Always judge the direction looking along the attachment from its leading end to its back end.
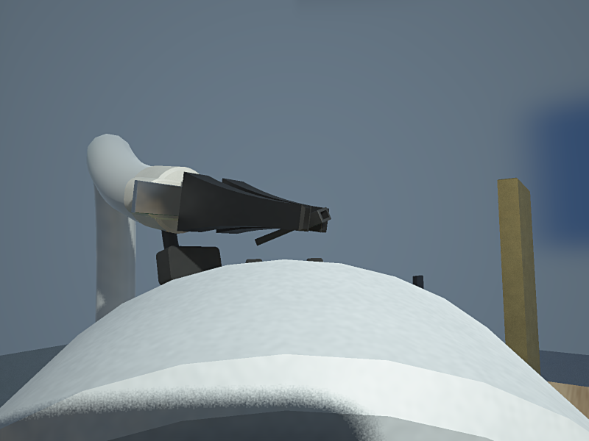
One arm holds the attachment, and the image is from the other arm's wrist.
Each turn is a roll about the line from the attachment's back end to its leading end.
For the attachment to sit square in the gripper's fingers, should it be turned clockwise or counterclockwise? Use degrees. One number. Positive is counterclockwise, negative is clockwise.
-18
